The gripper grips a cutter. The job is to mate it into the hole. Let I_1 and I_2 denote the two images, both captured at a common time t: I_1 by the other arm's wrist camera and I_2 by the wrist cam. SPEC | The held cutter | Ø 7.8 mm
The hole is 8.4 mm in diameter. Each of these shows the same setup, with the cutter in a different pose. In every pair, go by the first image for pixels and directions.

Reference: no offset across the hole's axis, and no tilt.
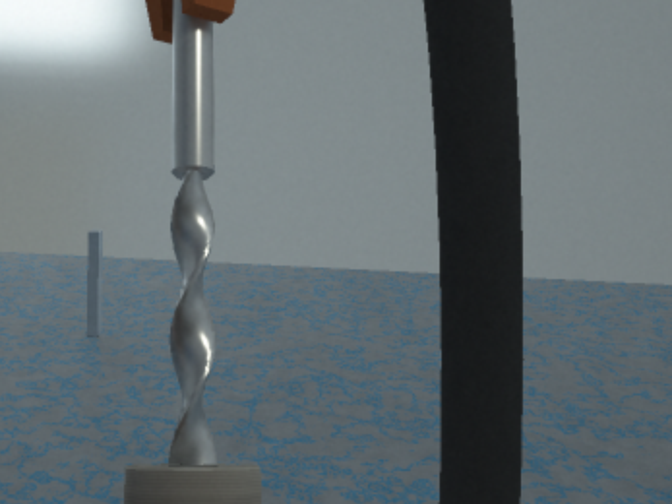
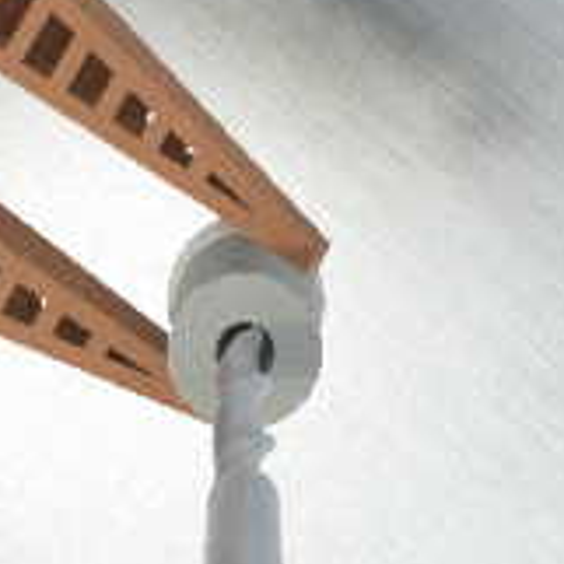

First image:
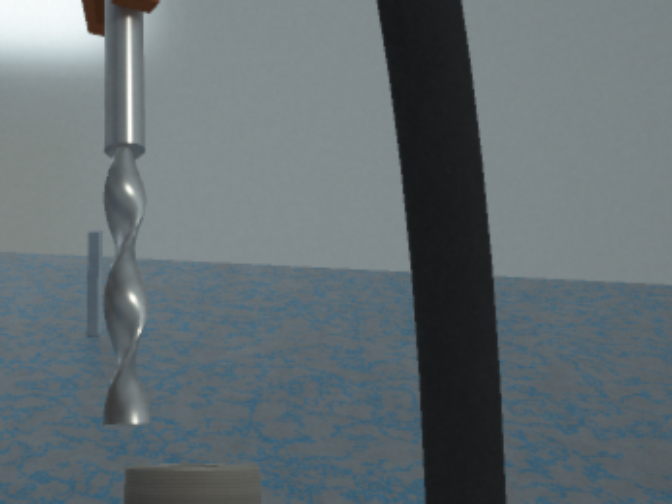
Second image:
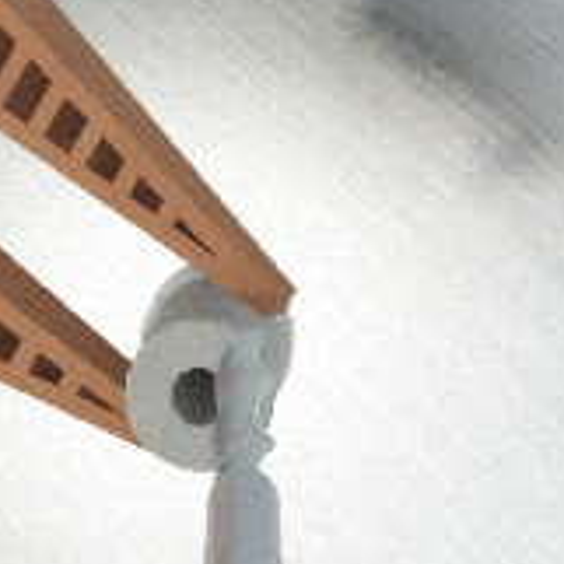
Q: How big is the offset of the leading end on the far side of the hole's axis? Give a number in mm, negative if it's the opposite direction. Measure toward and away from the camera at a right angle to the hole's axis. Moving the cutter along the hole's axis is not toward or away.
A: 2.3
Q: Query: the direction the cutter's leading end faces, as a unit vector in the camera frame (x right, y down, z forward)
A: [0.04, 0.92, -0.39]

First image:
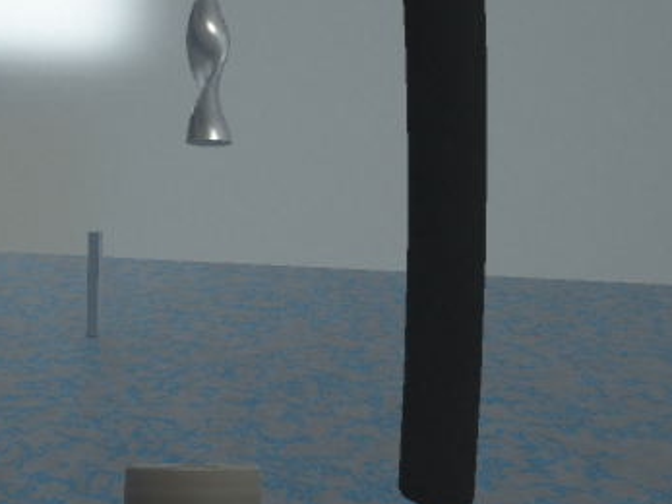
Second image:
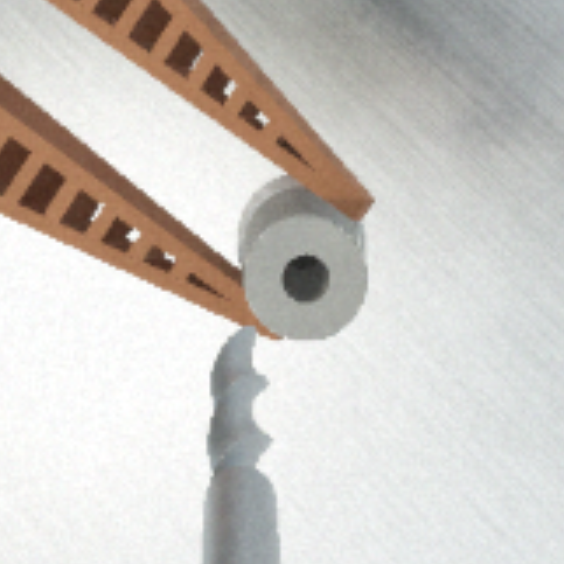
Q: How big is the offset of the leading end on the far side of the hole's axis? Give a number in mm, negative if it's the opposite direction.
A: -11.6
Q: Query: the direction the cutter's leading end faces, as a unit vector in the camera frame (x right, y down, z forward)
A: [0.00, 0.94, -0.34]

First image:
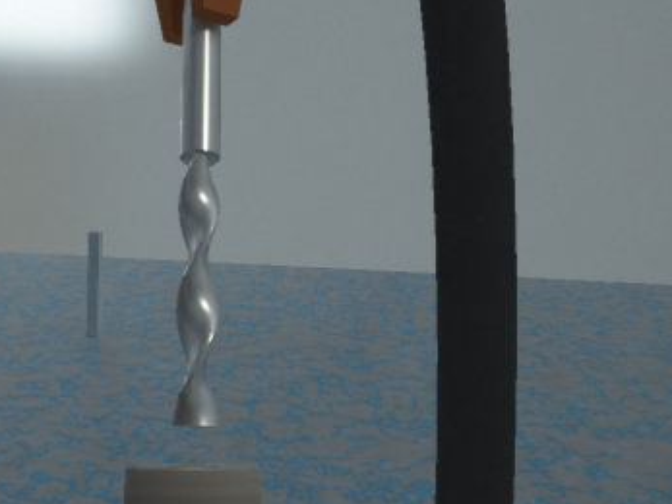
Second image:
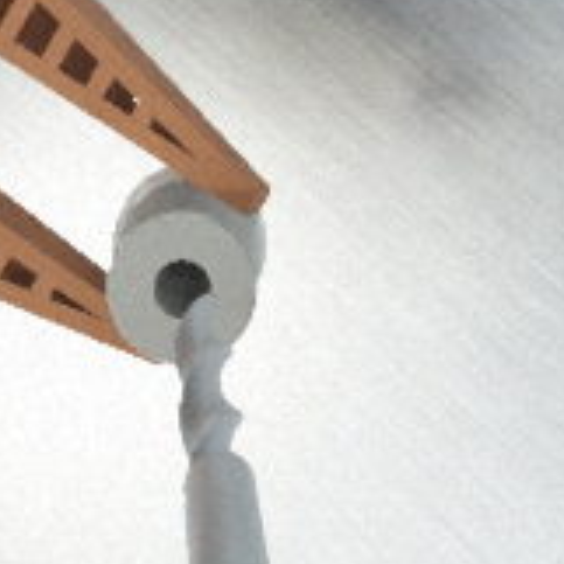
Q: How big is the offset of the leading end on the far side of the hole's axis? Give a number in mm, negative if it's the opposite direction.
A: 3.5
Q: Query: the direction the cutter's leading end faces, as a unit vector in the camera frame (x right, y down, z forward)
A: [-0.02, 0.91, -0.42]

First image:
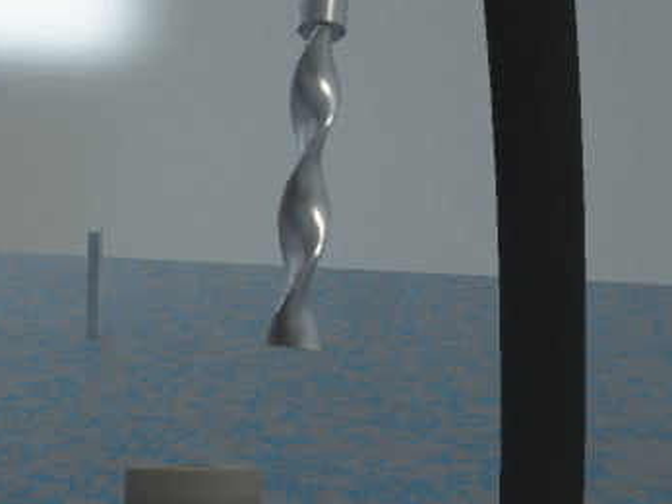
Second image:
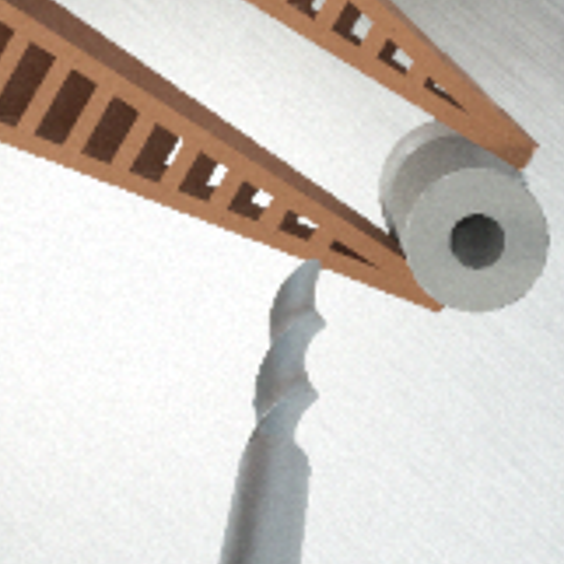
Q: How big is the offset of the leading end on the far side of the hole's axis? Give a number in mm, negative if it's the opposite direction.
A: -21.7
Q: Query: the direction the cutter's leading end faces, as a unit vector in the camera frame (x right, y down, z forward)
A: [-0.12, 0.95, -0.29]
